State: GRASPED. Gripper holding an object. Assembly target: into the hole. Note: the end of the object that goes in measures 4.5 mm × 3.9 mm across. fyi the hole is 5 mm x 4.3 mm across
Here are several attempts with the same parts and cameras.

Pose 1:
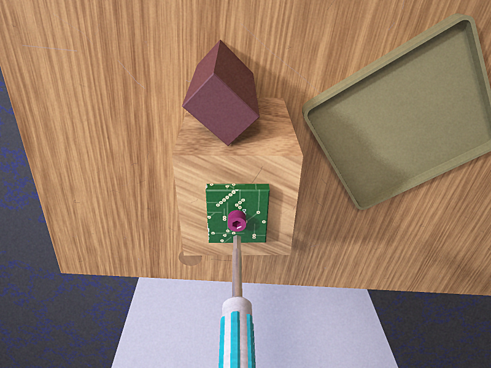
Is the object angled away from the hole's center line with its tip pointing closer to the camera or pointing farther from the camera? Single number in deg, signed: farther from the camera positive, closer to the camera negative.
0

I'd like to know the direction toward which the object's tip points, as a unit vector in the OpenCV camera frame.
[-0.02, -0.56, 0.83]

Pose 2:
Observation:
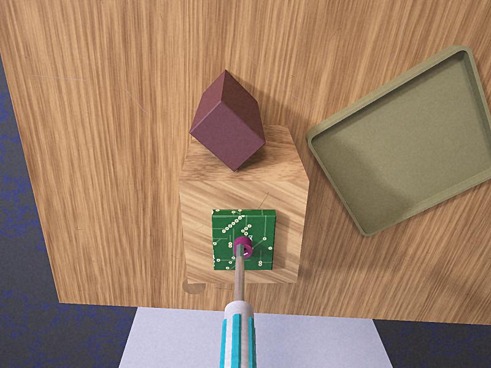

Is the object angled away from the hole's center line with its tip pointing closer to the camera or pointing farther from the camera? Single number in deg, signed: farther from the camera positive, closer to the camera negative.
0

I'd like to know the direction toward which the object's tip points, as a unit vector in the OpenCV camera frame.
[0.00, -0.49, 0.87]
